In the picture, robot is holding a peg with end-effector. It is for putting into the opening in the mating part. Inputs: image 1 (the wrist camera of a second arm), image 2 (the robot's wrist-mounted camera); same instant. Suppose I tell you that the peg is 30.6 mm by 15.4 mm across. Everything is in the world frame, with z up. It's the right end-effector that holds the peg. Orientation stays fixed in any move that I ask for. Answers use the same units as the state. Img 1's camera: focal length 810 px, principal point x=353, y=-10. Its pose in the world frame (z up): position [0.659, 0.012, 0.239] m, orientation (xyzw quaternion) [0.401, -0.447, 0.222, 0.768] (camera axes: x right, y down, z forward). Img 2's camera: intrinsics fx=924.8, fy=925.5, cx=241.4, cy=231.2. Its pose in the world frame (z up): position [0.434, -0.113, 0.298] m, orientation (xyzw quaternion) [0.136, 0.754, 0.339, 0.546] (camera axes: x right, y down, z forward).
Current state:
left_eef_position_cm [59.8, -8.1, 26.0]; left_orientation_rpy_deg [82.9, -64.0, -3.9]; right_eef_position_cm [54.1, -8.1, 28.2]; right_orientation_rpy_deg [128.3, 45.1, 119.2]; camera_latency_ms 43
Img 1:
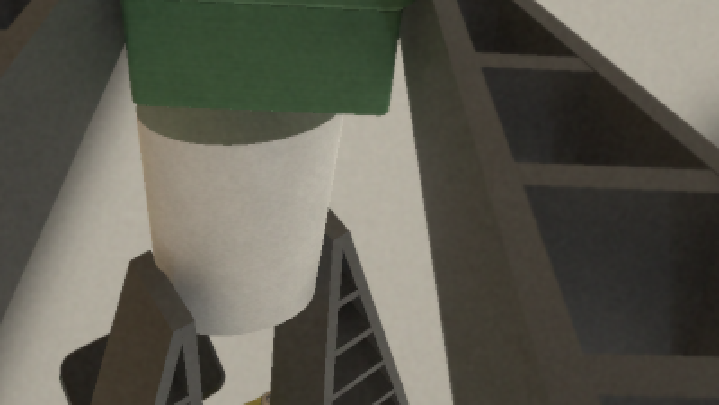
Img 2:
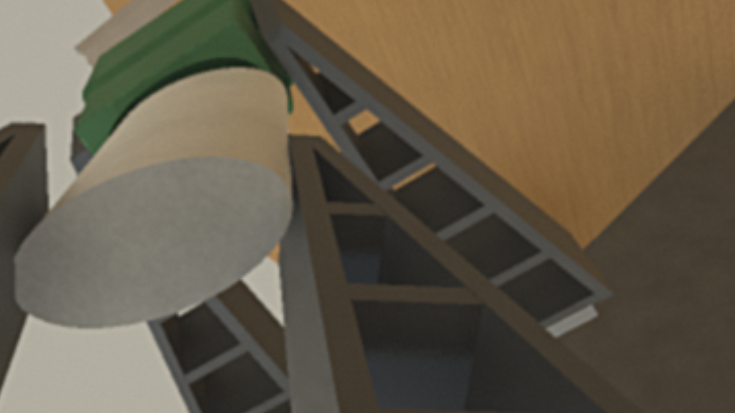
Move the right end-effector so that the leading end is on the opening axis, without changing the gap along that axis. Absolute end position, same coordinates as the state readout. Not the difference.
[54.2, -8.1, 28.5]

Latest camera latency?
43 ms
